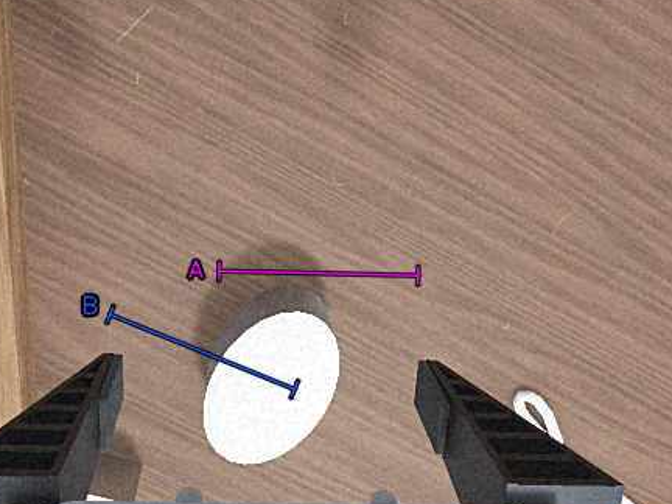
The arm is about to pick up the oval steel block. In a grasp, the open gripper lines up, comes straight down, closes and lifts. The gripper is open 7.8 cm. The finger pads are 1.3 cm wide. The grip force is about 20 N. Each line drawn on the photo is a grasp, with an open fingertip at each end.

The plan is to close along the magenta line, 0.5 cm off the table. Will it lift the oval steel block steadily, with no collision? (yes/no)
no
